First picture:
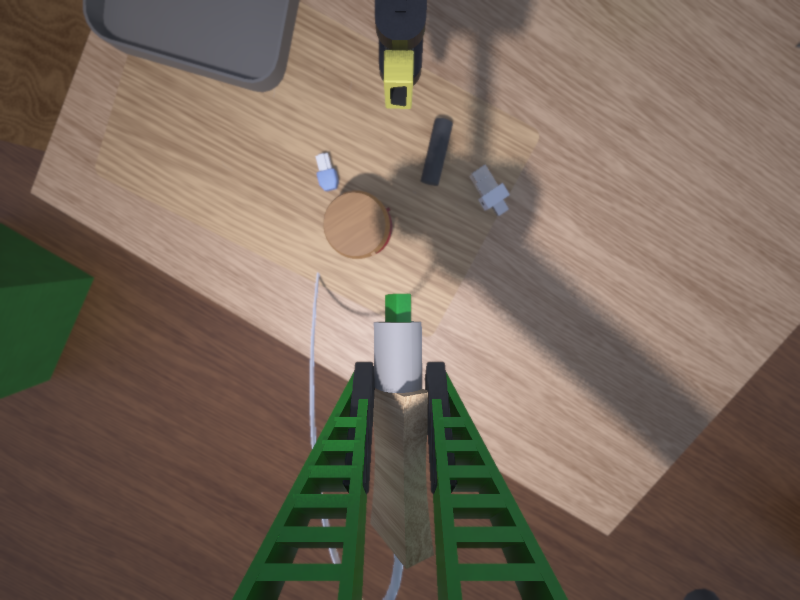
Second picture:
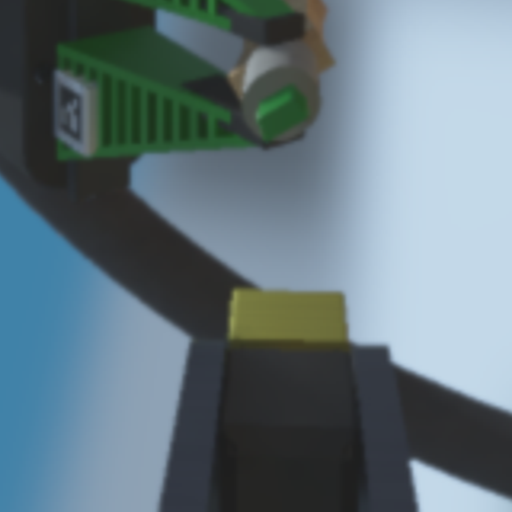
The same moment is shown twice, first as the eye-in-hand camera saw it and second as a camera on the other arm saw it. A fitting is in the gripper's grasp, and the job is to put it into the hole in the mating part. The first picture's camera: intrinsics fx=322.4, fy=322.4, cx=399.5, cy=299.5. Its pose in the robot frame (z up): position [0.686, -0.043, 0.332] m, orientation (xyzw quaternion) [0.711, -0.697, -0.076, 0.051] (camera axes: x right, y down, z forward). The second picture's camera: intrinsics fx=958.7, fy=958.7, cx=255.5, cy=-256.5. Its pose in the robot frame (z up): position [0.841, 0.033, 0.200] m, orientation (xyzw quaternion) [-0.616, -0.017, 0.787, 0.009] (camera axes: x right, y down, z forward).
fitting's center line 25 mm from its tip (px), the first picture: (398, 376)
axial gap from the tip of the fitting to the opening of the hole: 62.3 mm
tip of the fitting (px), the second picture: (281, 119)
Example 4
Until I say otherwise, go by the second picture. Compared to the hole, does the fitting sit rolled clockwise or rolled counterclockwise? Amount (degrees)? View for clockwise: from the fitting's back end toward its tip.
31° clockwise
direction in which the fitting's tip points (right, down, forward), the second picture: [-0.03, -0.02, -1.00]
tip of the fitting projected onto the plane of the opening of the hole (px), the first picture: (401, 93)
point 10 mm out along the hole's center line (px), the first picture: (397, 127)
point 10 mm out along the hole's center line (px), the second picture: (289, 276)
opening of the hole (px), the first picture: (398, 96)
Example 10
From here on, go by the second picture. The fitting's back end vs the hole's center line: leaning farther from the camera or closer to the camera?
farther
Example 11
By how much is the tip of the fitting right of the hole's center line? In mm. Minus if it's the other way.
-1.6
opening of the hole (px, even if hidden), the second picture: (289, 325)
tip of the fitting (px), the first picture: (397, 294)
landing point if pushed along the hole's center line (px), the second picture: (275, 334)
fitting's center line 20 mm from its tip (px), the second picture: (281, 83)
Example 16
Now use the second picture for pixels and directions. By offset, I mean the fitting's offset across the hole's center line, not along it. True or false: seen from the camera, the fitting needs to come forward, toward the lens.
True
